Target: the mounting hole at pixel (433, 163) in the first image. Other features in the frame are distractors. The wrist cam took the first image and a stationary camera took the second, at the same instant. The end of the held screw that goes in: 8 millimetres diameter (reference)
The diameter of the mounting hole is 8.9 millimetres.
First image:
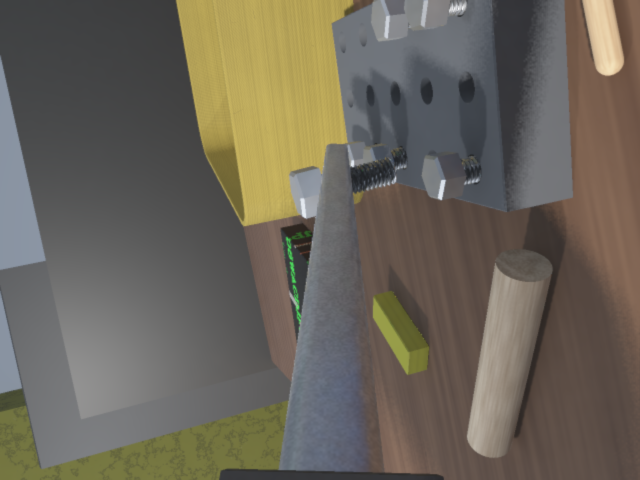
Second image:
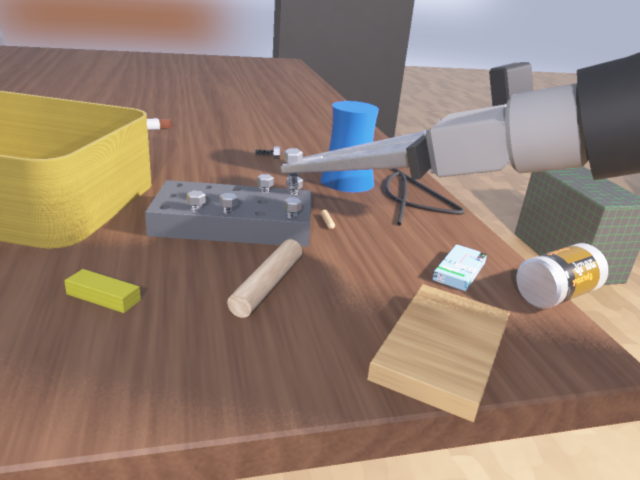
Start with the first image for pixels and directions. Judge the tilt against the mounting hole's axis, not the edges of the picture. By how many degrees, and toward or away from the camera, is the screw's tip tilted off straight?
2.9 degrees, toward the camera.
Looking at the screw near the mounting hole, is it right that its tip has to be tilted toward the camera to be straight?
No
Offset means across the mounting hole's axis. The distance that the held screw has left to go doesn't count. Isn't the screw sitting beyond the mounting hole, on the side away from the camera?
No
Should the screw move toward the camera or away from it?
away
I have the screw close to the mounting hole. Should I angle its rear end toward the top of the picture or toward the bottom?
Top
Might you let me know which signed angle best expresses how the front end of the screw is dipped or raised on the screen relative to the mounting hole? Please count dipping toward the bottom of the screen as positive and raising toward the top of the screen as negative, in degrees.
-3.7°
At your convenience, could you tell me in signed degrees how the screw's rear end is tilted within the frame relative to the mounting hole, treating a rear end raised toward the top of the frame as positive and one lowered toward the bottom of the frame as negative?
-3.7°
